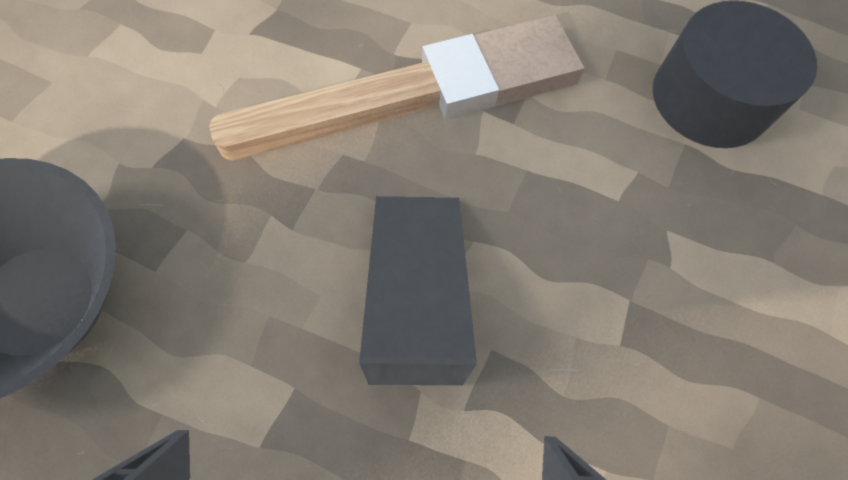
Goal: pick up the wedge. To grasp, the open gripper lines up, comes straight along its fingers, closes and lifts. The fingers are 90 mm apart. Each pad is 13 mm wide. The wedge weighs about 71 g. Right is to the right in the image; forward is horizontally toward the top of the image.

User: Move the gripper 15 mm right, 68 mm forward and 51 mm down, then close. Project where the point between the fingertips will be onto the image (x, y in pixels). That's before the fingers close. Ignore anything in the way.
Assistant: [420, 272]

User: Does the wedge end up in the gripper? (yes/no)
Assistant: yes

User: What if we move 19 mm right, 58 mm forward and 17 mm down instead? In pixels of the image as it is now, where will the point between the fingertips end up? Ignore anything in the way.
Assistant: [436, 267]

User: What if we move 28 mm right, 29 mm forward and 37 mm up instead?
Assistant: [492, 306]

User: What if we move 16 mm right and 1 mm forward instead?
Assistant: [429, 452]

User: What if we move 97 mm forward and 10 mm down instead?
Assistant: [380, 150]

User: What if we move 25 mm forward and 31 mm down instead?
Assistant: [376, 377]

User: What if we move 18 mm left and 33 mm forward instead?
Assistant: [307, 329]

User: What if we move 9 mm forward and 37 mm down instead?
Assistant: [375, 429]

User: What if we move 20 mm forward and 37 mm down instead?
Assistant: [377, 393]
